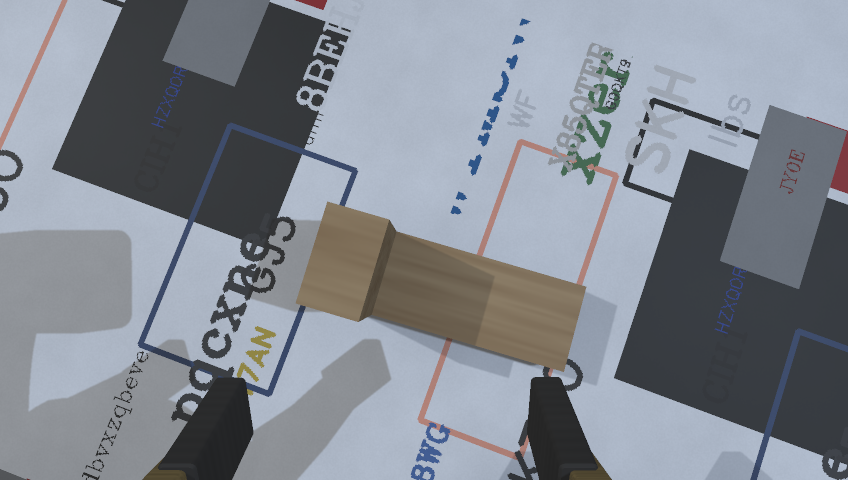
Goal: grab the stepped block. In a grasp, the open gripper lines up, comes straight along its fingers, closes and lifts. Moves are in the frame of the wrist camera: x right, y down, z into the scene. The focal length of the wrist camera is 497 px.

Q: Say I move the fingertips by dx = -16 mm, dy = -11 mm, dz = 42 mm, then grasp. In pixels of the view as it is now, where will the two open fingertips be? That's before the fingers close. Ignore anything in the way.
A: (246, 330) and (452, 329)

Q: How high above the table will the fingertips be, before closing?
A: 38 mm

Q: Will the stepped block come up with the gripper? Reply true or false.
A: false

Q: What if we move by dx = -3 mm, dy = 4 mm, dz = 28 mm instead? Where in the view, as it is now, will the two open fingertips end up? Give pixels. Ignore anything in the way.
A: (271, 389) and (497, 389)

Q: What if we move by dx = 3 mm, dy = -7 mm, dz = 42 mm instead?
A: (303, 344) and (510, 343)
